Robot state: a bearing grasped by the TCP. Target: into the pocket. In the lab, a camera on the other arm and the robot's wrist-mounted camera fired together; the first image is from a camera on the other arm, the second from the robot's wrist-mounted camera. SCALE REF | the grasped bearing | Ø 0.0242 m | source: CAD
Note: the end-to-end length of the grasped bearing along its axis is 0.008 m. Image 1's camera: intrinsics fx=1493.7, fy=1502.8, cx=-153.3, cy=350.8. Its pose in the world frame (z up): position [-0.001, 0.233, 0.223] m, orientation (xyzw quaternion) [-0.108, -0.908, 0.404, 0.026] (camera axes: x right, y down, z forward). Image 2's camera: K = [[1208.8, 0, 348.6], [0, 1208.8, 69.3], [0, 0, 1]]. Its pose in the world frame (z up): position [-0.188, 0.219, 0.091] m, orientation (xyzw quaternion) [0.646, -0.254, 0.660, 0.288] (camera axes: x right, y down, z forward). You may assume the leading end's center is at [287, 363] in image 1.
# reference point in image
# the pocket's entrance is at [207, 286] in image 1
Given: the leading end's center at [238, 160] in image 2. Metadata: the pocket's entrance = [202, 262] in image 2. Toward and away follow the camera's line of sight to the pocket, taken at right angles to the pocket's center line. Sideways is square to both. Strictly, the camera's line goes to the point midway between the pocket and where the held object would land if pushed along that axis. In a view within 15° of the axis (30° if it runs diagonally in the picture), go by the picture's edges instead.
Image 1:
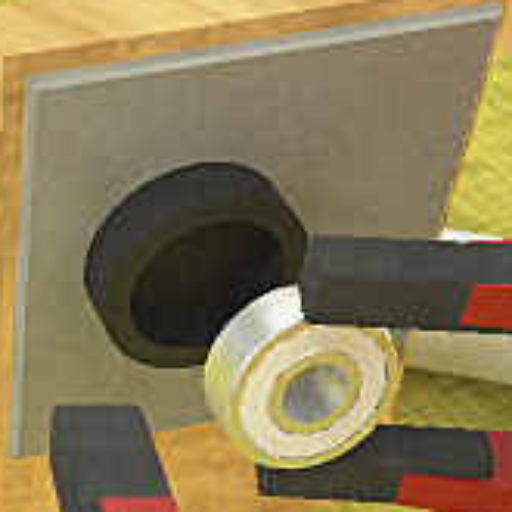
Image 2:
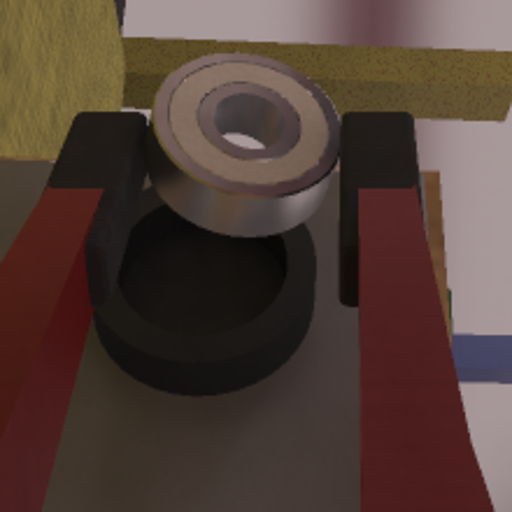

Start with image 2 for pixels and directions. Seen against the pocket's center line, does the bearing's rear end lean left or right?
right

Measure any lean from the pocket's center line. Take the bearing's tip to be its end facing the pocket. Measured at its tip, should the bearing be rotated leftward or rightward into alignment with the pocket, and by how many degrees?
Rightward, 11°

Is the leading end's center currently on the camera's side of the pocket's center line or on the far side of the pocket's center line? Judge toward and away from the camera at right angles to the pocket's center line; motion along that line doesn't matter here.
camera's side

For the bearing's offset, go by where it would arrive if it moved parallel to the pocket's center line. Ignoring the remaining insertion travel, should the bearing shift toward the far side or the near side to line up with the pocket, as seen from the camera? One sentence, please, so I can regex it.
It should shift toward the far side.
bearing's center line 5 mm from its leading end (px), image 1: [304, 382]
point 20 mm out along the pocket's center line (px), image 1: [263, 375]
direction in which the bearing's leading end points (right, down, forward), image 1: [-0.20, -0.49, 0.85]
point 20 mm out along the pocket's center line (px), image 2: [197, 172]
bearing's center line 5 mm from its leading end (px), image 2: [245, 135]
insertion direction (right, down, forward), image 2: [-0.05, 0.70, 0.71]
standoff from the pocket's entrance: 2.4 cm
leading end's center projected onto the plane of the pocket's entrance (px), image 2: [240, 269]
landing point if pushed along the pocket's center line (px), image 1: [218, 257]

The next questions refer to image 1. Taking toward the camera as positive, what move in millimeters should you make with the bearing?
-4 mm

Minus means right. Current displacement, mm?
-4 mm

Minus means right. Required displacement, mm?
4 mm
